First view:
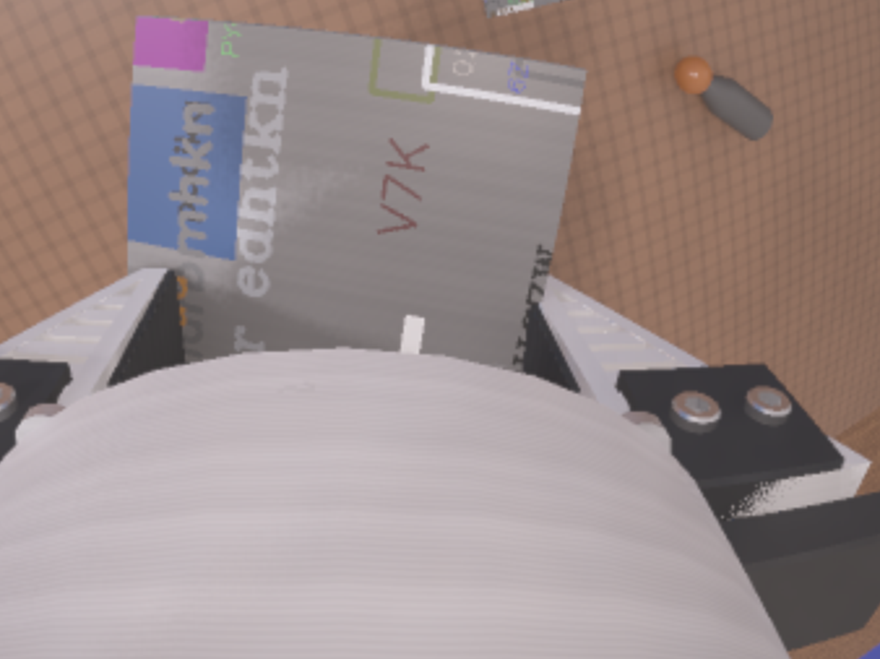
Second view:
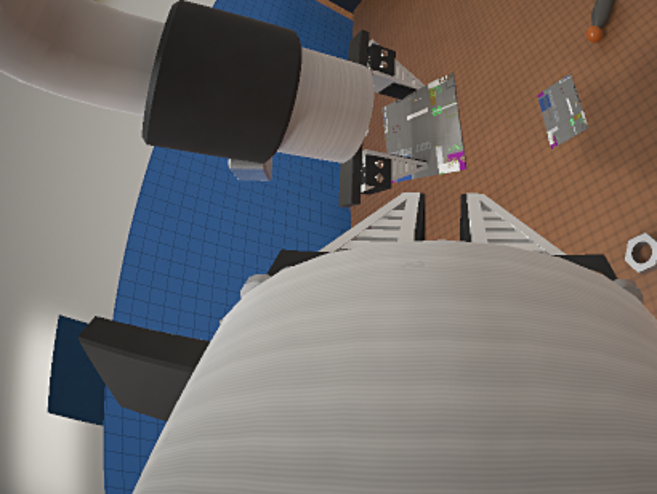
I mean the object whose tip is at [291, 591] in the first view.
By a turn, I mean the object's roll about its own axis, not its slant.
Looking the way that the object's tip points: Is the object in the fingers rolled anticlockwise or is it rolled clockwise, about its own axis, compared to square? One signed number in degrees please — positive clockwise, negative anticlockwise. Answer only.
12

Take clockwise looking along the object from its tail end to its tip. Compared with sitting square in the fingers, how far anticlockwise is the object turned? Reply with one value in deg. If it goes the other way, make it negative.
-12

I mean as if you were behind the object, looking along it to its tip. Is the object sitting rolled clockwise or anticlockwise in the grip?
Clockwise
